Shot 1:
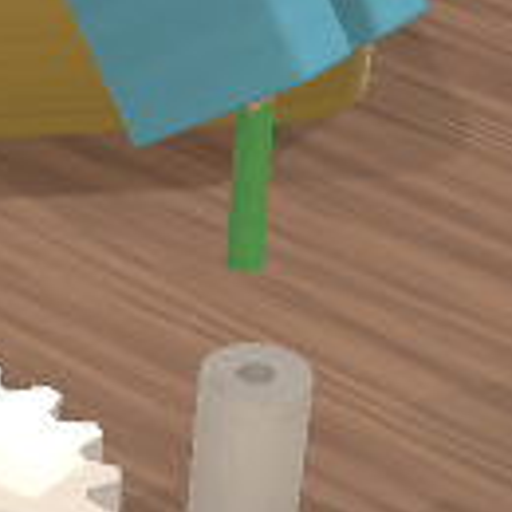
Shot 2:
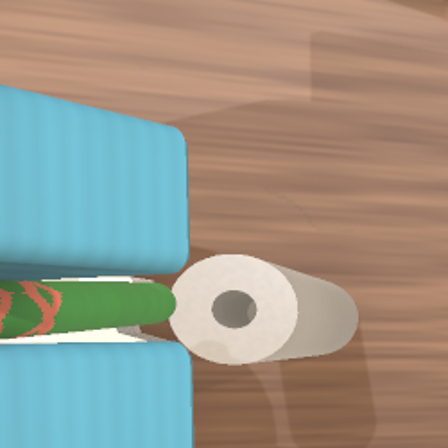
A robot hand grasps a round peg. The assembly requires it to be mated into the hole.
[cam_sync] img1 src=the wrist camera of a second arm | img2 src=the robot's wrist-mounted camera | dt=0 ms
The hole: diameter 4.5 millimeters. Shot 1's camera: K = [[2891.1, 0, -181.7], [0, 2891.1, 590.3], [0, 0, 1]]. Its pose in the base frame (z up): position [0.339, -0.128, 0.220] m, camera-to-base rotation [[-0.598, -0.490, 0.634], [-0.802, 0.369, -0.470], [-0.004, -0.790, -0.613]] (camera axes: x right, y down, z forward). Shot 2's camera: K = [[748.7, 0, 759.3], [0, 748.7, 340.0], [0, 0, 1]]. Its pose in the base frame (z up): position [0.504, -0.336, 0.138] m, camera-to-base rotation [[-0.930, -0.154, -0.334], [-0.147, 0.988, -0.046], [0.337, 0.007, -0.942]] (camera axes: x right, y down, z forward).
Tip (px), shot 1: [244, 262]
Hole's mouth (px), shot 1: [256, 373]
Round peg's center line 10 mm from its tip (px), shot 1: [249, 187]
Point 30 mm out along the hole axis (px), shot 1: [281, 143]
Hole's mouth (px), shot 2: [234, 309]
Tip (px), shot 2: [151, 302]
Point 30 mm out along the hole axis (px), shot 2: [111, 297]
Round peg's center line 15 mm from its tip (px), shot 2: [71, 306]
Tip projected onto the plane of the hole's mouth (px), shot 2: [201, 307]
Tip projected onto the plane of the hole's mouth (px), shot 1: [234, 362]
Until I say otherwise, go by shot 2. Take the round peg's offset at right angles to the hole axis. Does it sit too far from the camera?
Yes.
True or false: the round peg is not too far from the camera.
False
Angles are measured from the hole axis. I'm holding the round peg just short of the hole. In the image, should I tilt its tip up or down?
Down
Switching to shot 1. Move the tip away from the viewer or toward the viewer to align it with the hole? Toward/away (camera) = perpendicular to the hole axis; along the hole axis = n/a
Toward
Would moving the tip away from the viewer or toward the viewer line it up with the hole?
Toward
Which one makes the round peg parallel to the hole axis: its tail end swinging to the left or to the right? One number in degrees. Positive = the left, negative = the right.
-2
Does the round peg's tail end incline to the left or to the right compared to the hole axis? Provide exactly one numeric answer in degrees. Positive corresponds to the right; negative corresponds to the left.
-2
